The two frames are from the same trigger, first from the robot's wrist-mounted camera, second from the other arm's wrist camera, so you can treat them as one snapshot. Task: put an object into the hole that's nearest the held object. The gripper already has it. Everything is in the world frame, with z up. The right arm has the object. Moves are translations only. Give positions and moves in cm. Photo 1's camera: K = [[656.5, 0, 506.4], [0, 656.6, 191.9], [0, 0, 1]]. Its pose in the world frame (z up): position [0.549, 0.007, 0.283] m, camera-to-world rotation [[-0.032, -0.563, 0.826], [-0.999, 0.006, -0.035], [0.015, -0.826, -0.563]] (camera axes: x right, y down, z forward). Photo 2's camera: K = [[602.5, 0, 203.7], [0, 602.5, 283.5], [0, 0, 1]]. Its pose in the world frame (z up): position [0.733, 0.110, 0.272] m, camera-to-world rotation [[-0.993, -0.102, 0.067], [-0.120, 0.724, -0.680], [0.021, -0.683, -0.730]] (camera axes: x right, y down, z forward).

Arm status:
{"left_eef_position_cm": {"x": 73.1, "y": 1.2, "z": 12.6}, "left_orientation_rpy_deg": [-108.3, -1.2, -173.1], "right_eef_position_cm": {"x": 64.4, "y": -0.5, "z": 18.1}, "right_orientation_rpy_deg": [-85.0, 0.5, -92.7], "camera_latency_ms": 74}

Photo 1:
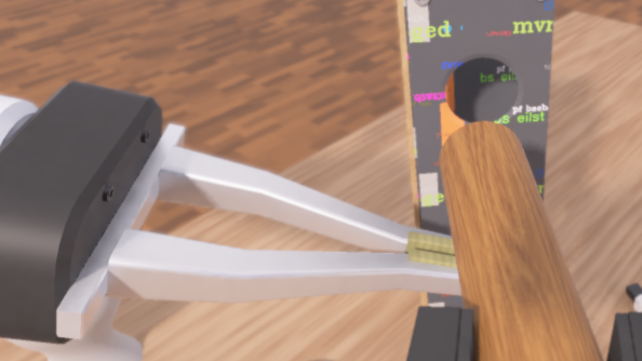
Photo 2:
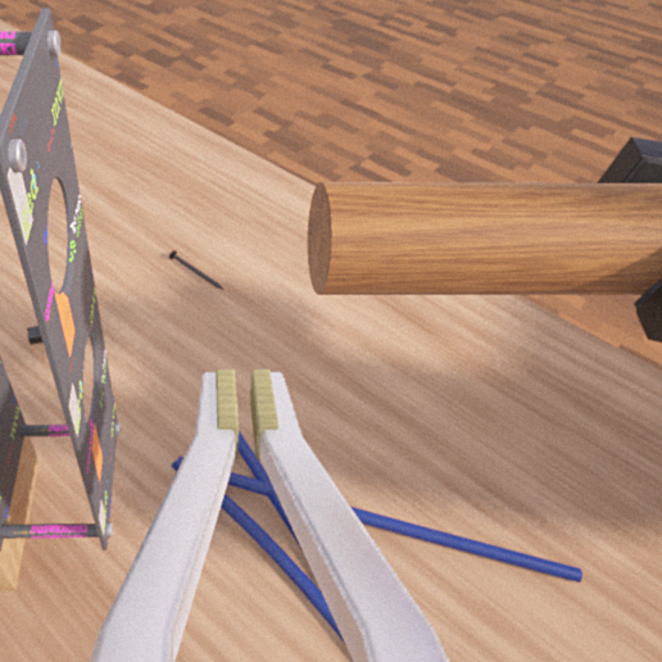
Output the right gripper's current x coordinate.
64.4
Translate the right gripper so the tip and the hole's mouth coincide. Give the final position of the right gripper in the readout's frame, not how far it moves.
{"x": 70.4, "y": -0.5, "z": 17.4}
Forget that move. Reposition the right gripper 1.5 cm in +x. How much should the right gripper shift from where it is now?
{"x": 1.5, "y": 0.0, "z": 0.0}
